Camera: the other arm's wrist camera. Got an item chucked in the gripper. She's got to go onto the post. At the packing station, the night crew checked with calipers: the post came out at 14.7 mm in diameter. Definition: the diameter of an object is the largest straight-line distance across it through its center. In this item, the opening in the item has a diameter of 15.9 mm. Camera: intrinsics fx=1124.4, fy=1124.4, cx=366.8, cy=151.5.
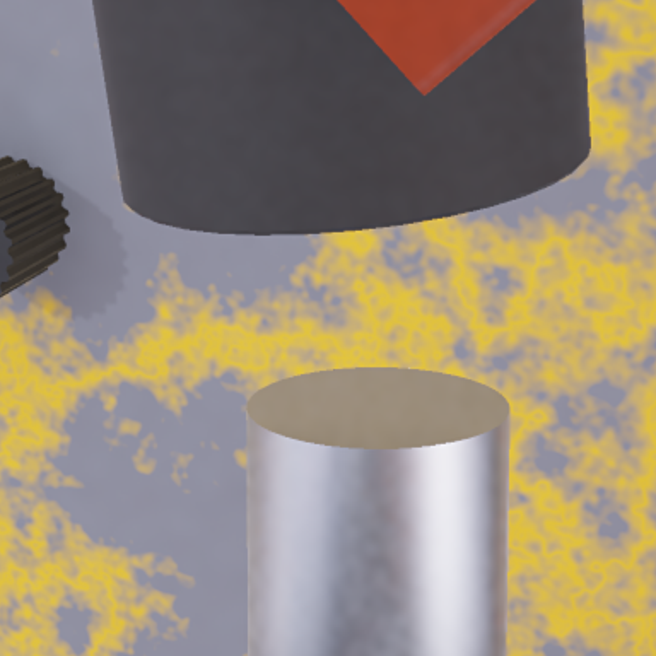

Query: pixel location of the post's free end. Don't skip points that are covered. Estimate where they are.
(378, 403)
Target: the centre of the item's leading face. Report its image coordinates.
(356, 165)
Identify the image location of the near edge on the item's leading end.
(357, 232)
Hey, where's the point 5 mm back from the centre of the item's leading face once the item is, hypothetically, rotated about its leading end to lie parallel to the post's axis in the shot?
(356, 77)
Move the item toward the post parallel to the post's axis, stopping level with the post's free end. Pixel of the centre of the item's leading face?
(355, 394)
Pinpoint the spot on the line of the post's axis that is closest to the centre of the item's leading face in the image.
(378, 168)
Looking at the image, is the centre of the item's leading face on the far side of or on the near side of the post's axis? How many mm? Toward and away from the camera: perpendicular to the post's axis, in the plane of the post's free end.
far side, 2 mm
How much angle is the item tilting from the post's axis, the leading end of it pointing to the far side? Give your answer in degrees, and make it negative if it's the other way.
7.9
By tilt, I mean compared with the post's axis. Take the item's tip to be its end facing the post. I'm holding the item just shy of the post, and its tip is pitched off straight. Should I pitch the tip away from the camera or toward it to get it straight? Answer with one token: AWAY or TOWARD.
TOWARD
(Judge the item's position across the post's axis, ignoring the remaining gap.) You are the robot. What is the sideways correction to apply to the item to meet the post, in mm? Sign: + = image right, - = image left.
+1 mm
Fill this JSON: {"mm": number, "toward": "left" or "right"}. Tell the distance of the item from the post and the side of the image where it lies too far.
{"mm": 1, "toward": "left"}
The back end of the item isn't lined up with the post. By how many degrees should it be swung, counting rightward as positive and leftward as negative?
+5.9°
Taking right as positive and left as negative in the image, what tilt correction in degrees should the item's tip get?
-5.9°
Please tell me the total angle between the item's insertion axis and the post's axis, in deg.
9.8°
